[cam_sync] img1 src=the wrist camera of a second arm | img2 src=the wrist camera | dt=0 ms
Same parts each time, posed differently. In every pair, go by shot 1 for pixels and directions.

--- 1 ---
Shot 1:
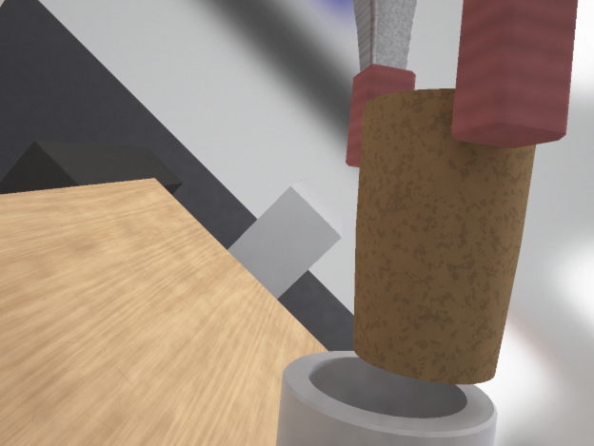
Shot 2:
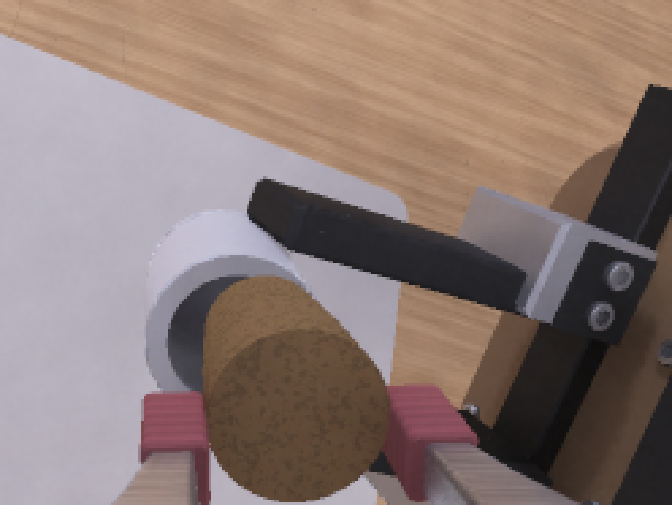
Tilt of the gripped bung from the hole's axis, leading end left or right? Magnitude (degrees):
0°
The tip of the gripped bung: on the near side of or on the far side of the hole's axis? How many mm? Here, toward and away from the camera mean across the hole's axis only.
Near side, 1.8 mm
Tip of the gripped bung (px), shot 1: (421, 357)

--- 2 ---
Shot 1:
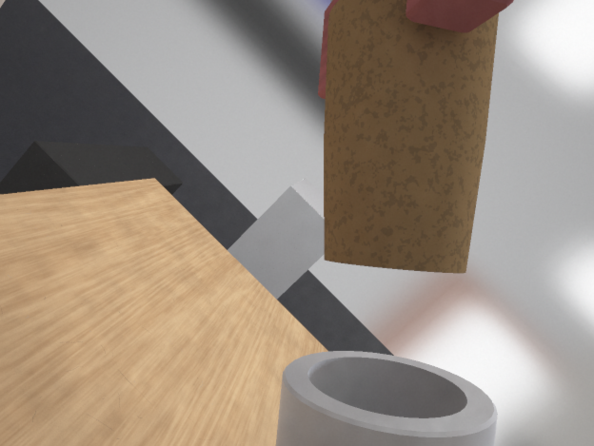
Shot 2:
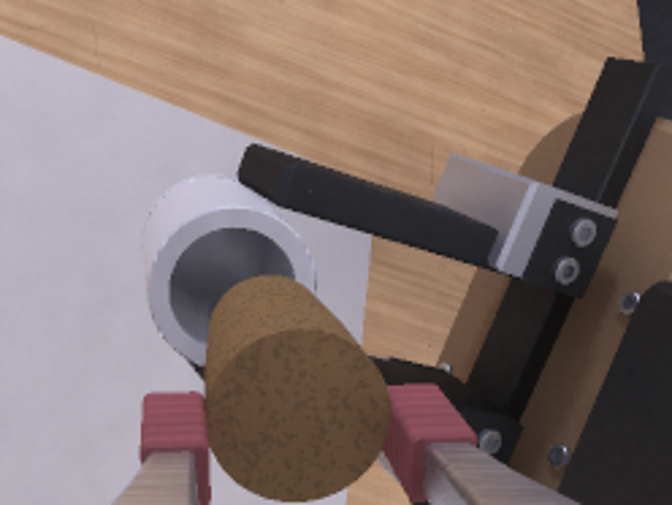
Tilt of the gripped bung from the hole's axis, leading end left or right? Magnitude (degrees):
Right, 1°
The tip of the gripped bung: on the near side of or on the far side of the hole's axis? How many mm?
Near side, 3.8 mm
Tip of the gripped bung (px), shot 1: (392, 265)

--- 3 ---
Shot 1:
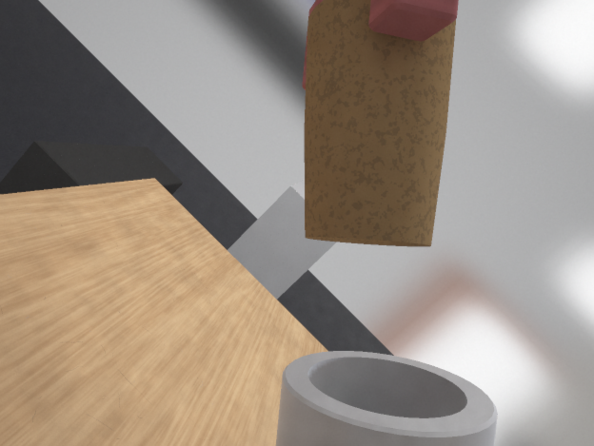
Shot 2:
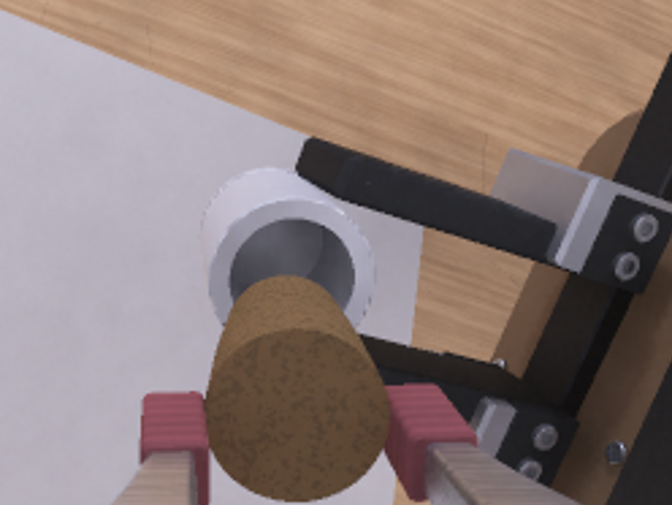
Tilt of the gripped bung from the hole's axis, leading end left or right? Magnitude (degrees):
Right, 2°
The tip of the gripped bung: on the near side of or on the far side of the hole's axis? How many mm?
Far side, 1.8 mm
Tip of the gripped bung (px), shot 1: (366, 242)

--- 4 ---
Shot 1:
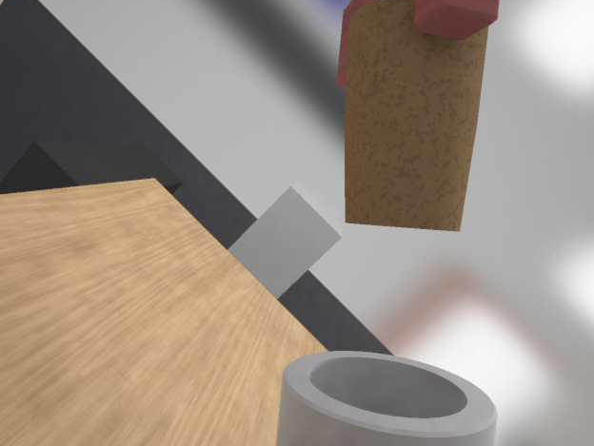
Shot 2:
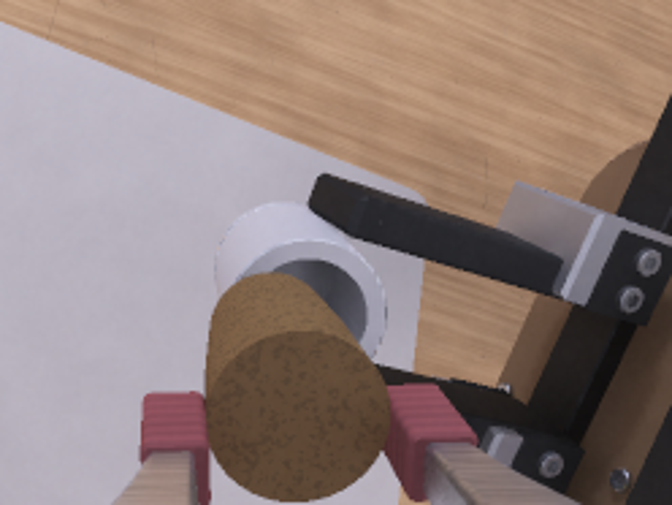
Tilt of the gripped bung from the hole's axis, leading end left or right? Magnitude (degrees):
Right, 1°
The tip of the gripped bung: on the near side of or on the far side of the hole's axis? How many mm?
Far side, 10.2 mm
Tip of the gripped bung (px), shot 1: (400, 227)
